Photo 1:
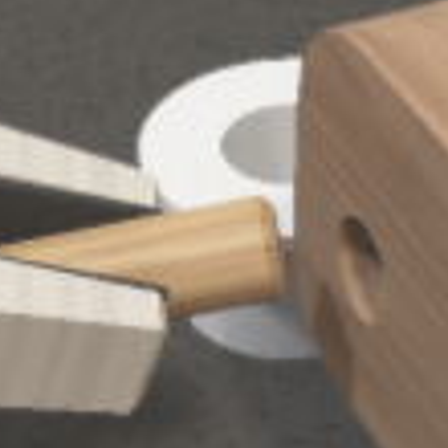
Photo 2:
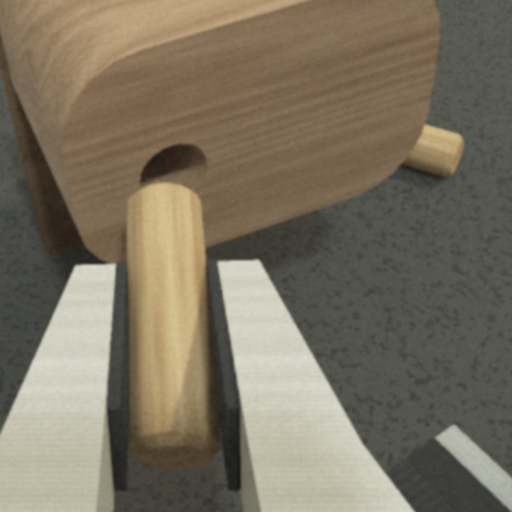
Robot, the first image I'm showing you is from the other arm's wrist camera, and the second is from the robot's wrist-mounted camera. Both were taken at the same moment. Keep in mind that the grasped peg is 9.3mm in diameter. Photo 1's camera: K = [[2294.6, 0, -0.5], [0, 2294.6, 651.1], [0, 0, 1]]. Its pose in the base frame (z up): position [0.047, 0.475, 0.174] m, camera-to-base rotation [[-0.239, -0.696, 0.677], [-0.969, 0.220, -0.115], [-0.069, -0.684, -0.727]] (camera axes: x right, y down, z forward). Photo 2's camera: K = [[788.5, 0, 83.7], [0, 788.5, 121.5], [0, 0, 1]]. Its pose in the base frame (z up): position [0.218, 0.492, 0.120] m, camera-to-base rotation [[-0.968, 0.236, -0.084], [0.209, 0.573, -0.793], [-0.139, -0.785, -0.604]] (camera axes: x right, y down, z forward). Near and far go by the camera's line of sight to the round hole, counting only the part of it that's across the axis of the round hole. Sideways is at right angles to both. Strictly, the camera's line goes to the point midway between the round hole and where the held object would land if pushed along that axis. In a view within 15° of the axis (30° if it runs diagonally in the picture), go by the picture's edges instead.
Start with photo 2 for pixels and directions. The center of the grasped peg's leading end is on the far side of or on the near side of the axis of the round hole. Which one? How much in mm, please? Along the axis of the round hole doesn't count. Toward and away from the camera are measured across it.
3.1 mm to the near side
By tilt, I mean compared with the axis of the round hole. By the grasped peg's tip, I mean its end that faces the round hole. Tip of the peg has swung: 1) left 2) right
2
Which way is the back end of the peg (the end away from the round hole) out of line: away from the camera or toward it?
Away from the camera
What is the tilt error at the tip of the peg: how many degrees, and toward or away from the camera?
4° toward the camera
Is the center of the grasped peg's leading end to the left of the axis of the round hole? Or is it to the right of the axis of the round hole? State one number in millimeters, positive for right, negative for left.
-3.0
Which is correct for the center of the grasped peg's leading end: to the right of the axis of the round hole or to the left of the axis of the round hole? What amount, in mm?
3.0 mm left
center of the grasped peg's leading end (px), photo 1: (279, 245)
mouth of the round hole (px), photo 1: (361, 270)
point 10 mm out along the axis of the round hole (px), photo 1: (256, 299)
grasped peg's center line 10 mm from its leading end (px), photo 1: (168, 267)
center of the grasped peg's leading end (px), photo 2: (163, 199)
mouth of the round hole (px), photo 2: (173, 173)
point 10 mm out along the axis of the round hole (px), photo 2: (204, 221)
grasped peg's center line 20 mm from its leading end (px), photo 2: (170, 348)
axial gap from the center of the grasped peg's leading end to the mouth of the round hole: 6.2 mm
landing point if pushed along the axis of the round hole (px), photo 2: (145, 170)
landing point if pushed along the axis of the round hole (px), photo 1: (344, 227)
